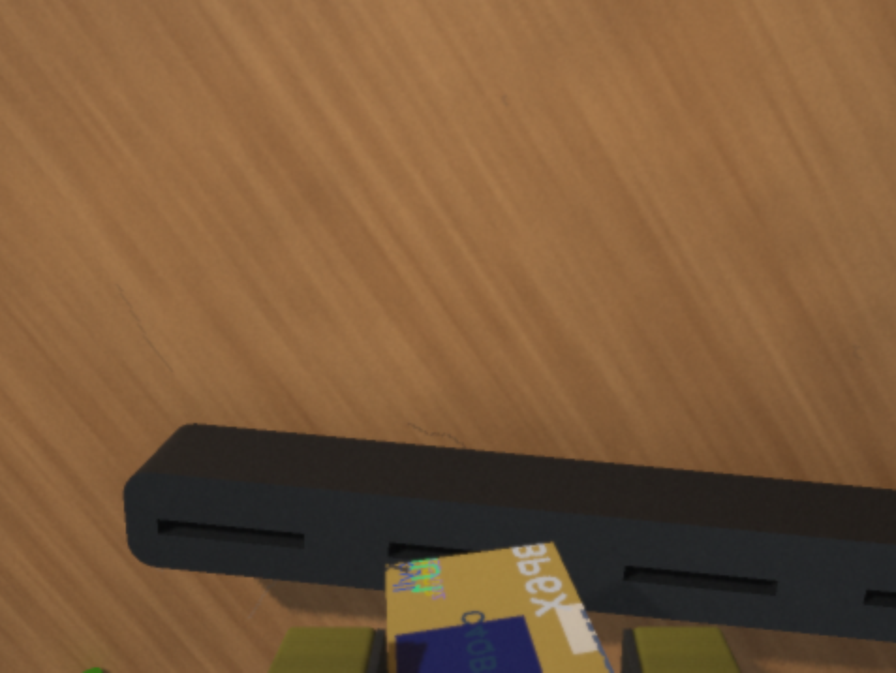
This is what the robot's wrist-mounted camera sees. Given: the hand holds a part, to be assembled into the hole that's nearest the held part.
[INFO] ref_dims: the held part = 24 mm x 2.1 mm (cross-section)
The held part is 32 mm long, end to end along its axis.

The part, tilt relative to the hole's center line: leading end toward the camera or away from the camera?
Away

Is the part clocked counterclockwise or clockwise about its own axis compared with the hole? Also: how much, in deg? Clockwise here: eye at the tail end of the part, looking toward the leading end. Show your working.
Across its leading end, its midline runs from (385, 571) to (552, 548)
Matched to the hole, that would run from (385, 564) to (552, 554)
So it's rolled about 5° counterclockwise
Answer: 5° counterclockwise

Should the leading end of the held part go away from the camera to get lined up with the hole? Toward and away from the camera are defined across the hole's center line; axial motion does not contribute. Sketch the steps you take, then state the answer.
Leading end at (471, 559), hole at (463, 557)
Gap along the axis ≈ 12.2 mm
Pushed straight in, it lands at (478, 502)
Its miss has a component of 56.8 px toward the camera
Scale that way ≈ 5.19 px/mm
Offset = 56.8 / 5.19 = 10.9 mm
Answer: Yes

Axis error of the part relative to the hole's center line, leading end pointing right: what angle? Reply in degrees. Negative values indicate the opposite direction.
-13

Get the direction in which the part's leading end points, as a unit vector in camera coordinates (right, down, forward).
[-0.20, -0.09, 0.98]

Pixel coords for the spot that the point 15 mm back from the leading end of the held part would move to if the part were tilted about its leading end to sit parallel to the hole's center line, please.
(459, 654)

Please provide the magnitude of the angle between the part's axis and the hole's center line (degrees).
17
